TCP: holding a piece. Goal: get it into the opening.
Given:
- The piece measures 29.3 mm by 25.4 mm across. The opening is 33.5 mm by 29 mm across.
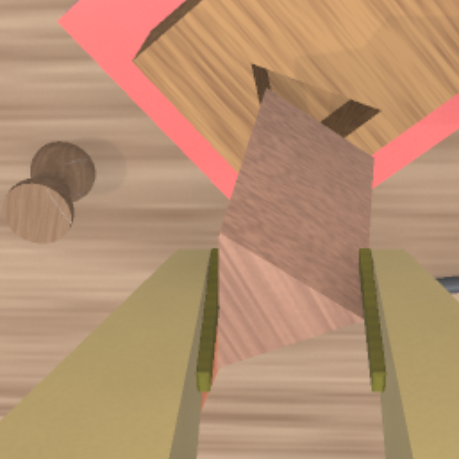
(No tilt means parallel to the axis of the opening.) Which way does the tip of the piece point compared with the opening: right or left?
Right
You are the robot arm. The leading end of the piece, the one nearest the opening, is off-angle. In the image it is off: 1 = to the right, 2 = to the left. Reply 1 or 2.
1
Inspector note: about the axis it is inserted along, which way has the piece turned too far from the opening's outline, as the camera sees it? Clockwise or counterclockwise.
clockwise
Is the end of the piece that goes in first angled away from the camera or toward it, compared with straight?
toward
